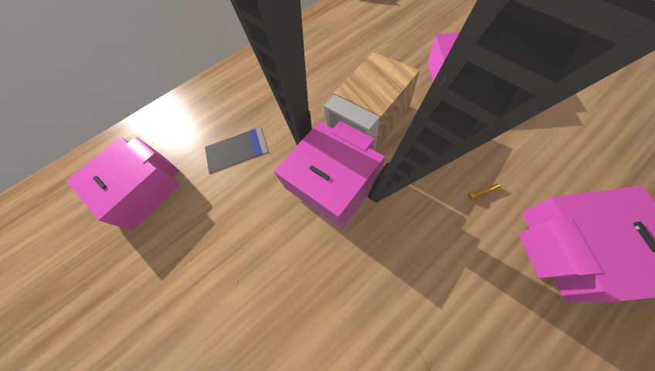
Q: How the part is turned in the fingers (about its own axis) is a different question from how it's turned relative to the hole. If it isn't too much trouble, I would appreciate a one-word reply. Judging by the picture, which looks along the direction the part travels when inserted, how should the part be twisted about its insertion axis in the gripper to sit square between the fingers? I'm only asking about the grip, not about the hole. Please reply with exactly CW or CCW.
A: CW
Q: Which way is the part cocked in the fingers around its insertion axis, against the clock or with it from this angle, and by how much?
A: Against the clock, 9°
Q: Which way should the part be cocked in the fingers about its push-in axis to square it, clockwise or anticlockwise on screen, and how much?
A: clockwise, 9°
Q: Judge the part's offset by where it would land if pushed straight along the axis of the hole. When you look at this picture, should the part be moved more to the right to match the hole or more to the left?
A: left
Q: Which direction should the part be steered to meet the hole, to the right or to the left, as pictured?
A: It should be steered to the left.
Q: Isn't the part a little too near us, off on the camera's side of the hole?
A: Yes
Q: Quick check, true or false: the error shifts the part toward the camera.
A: True
